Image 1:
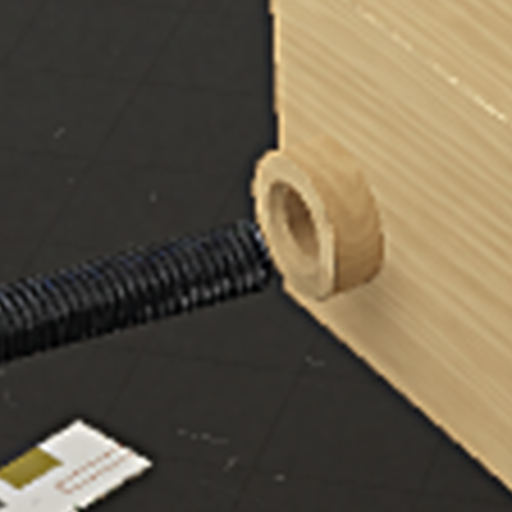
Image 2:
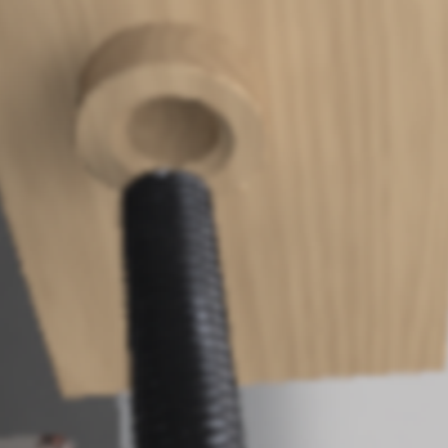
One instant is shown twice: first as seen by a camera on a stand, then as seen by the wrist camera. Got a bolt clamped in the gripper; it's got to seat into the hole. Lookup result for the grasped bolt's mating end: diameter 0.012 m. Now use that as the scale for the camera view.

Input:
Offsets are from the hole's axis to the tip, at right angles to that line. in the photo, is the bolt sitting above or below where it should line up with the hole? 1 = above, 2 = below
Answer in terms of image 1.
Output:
2

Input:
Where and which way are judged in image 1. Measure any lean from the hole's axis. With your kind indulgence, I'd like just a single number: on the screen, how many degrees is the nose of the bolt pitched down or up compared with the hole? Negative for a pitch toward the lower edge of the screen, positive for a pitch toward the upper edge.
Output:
-4.5°

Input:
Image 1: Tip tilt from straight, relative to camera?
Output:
3.5° away from the camera.

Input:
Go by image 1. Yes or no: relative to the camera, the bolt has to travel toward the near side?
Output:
No

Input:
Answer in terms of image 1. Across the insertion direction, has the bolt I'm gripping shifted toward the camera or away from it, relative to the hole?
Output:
It has shifted toward the camera.

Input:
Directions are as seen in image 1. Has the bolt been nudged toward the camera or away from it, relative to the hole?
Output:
Toward it
